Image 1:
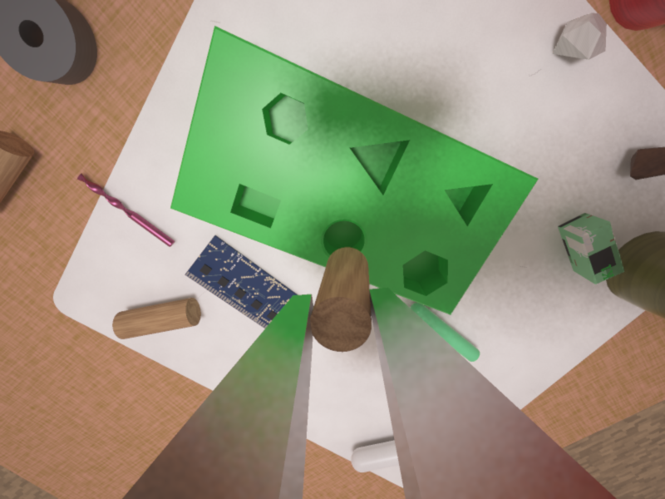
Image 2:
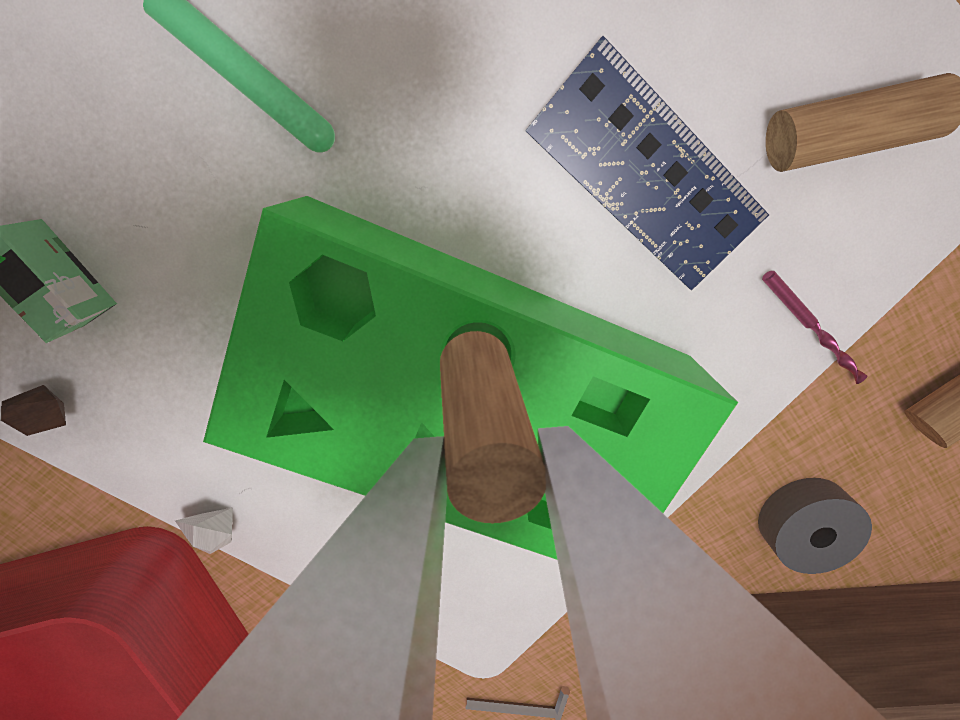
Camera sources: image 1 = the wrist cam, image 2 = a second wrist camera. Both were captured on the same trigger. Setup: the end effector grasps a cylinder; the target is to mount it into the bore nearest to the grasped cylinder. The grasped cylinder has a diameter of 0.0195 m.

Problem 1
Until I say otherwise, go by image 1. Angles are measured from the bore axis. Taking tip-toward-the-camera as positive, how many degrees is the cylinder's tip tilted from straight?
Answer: -5 degrees
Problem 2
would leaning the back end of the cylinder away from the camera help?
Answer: yes
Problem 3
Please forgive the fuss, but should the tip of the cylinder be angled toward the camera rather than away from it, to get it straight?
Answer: Yes
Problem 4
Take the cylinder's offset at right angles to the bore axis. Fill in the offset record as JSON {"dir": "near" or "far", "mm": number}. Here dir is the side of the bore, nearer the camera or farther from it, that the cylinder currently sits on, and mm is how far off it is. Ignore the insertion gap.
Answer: {"dir": "far", "mm": 6}
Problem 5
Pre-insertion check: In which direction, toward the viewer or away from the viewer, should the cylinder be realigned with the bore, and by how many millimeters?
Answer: Toward the viewer, 6 mm
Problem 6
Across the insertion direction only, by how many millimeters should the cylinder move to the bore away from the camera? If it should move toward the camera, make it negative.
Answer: -6 mm
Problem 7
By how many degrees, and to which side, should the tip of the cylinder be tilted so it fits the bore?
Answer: 5° to the left
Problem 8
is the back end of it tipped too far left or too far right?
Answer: left
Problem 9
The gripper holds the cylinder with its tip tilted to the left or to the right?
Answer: The tip is tilted to the right.
